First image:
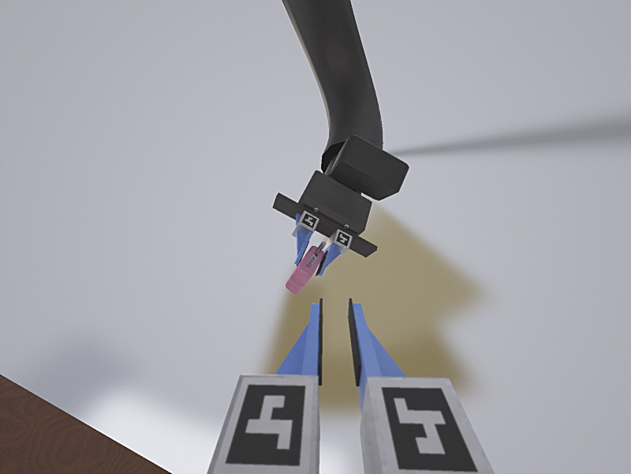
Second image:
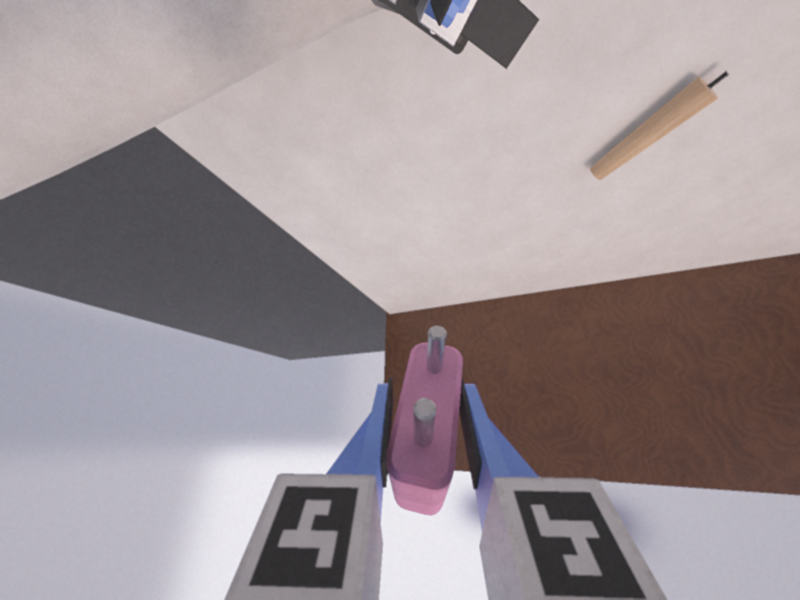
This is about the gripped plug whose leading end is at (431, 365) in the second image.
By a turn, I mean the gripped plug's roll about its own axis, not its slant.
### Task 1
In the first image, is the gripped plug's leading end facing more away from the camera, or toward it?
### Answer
toward
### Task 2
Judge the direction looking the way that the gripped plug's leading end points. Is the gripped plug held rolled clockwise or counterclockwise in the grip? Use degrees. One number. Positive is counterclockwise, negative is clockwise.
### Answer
+11
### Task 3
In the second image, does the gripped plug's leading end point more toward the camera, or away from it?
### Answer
toward
